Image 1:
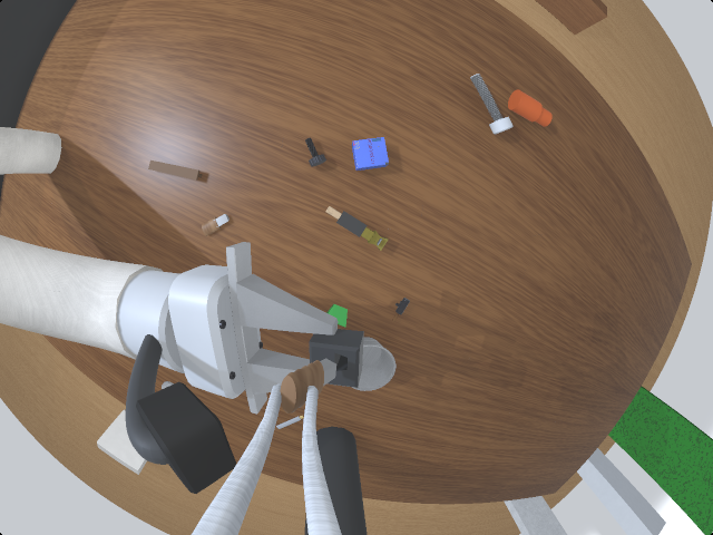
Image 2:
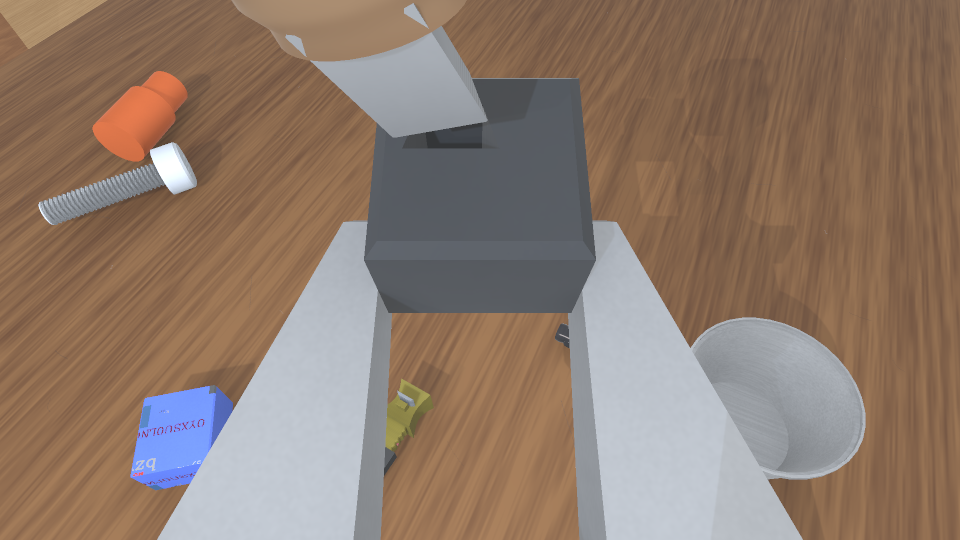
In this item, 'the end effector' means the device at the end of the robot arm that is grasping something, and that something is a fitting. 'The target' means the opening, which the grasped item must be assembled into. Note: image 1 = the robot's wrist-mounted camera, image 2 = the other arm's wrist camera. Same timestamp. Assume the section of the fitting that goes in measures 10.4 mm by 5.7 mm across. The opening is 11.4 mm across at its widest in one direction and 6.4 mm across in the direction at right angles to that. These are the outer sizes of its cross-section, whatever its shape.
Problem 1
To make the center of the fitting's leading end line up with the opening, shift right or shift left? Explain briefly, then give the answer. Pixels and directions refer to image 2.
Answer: Tip at (439,105), opening at (451,126)
Gap along the axis ≈ 7.6 mm
Pushed straight in, it lands at (444,149)
Its miss has a component of 8.9 px left
Scale that way ≈ 8.51 px/mm
Offset = 8.9 / 8.51 = 1.0 mm
Answer: Right
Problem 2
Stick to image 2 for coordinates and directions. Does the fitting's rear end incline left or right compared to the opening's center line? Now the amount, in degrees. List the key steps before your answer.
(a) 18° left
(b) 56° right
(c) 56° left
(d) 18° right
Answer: Tip at (439,105)
10 mm back along its center line: (397,51)
If it were straight, that would be at (432,27)
The difference has a component of 36.4 px left
At about 11.59 px/mm, that's 36.4 / 11.59 = 3.1 mm
Its rear end leans asin(3.1 / 10) = 18° that way, so its tip points right
Answer: a
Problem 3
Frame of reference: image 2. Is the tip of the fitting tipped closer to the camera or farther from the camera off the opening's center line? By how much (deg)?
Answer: Farther, 11°
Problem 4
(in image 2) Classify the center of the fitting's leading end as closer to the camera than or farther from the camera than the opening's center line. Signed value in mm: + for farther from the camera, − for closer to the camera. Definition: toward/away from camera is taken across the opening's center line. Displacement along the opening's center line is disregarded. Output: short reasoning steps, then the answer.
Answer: Image 2: tip at (439,105), opening at (451,126)
Image 1: tip at (330,369), opening at (341,363)
Let g be the gap along the axis, d the offset away from image 2's camera, and s the offset to the right in image 2
s ≈ -1.1 mm
In image 2 it looks 2.1 mm out along the axis: 0.62 g + 0.78 d + 0.01 s = 2.1
In image 1 it looks 4.6 mm out along the axis: 0.58 g - 0.29 d + 0.76 s = 4.6
Solving: g = 7.7 mm, d = -3.4 mm
Answer: -3.4
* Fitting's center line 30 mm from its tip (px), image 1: (298,388)
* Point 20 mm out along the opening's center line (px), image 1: (332,387)
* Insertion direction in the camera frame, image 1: [0.14, -0.24, 0.96]
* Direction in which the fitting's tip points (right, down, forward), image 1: [0.32, 0.08, 0.94]
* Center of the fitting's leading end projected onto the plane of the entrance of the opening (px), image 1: (334,360)
